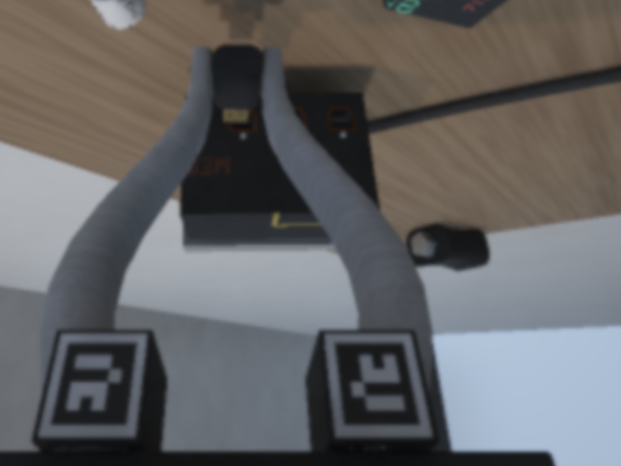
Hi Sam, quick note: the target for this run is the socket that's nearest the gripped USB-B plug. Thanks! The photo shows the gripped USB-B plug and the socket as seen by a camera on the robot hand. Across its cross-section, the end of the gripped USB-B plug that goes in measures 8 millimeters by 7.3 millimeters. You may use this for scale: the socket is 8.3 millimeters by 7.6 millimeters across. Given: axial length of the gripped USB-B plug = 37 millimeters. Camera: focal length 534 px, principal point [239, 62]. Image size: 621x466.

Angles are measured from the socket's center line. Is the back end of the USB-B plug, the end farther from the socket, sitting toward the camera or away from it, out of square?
Toward the camera
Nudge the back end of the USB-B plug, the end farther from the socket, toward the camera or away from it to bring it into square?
Away from it
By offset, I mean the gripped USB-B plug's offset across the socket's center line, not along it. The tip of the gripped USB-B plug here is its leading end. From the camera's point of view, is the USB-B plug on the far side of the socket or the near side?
The near side
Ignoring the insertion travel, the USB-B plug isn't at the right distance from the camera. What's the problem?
It's too close to the camera.
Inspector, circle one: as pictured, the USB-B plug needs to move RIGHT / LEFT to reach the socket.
Right
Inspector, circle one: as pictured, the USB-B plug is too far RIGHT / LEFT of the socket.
Left
